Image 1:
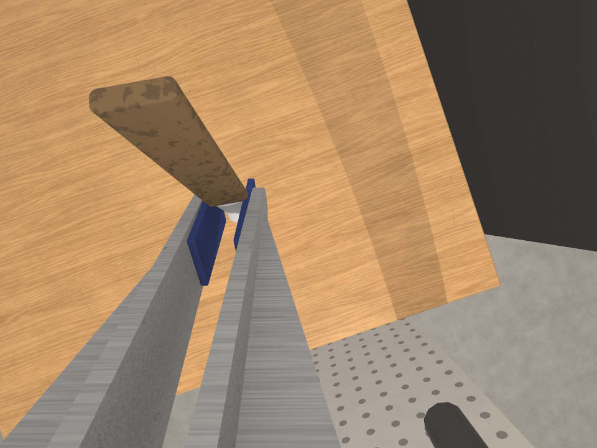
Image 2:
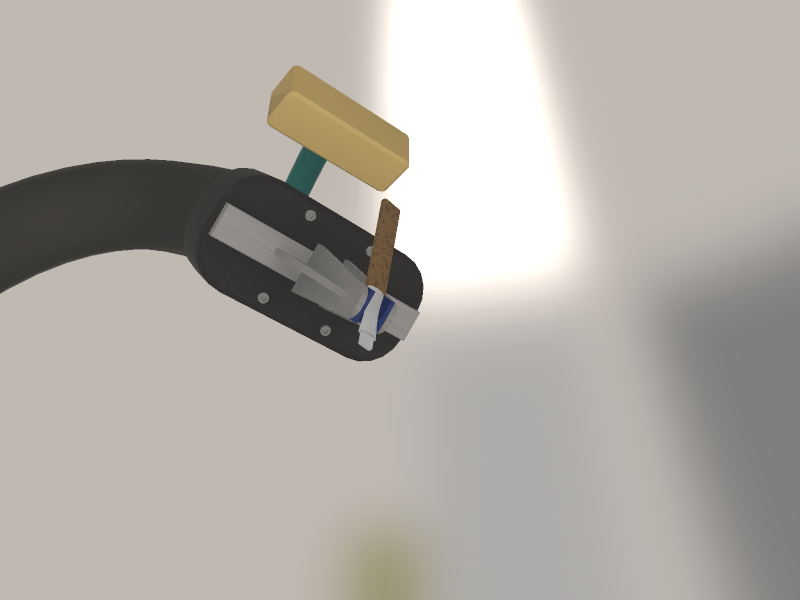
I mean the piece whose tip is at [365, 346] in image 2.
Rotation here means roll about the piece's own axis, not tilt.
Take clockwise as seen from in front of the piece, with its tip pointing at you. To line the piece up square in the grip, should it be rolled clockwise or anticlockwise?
anticlockwise
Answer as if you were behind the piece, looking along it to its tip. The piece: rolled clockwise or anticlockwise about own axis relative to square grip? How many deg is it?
10 deg anticlockwise
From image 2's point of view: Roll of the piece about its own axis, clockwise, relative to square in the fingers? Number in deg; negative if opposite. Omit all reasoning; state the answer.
+10
